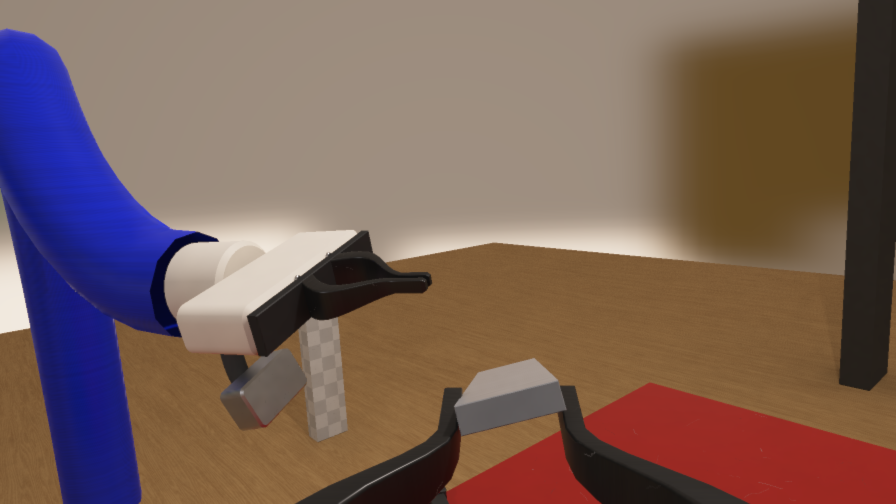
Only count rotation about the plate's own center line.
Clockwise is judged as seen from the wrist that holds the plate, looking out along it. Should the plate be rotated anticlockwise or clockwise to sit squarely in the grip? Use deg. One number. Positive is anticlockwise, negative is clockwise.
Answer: -13
